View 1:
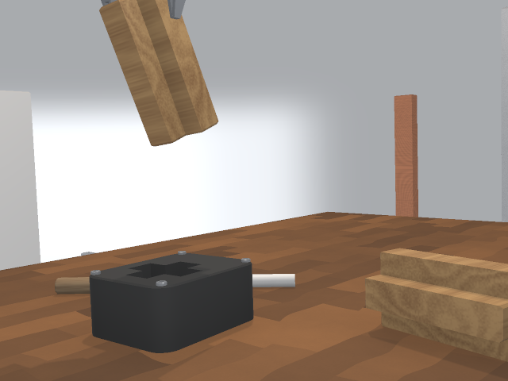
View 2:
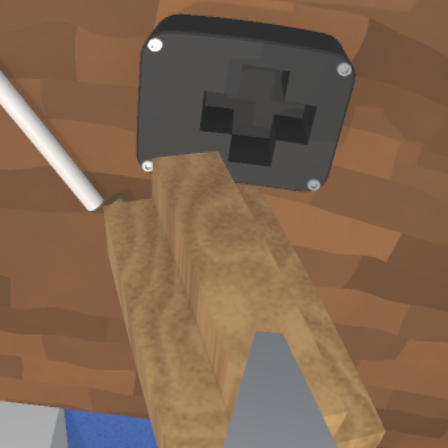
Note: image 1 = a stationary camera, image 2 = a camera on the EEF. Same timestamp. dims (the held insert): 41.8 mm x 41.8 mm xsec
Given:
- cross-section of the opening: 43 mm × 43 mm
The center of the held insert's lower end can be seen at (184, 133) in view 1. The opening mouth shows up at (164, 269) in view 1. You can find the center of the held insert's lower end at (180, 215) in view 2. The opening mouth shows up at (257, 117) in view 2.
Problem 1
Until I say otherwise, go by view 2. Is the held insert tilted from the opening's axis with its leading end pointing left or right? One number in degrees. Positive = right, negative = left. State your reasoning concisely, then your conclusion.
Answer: Leading end at (180, 215)
50 mm back along its center line: (235, 356)
If it were straight, that would be at (158, 344)
The difference has a component of 77.1 px right
At about 4.68 px/mm, that's 77.1 / 4.68 = 16.5 mm
Its rear end leans asin(16.5 / 50) = 19° that way, so its leading end points left
Answer: -19
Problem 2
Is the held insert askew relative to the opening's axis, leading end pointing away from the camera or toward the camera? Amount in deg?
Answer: Toward, 7 degrees
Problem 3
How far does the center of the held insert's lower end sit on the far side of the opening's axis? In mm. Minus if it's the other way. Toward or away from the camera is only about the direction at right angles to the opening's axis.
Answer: -0.2
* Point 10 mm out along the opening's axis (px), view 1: (163, 252)
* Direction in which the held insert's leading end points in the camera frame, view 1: [0.31, 0.91, 0.27]
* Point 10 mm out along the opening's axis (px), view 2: (257, 127)
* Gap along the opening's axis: 77.4 mm
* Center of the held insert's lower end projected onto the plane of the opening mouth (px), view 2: (201, 112)
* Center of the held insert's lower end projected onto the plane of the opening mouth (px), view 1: (189, 262)
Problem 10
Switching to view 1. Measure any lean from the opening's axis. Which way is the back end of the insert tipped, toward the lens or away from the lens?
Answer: Toward the lens
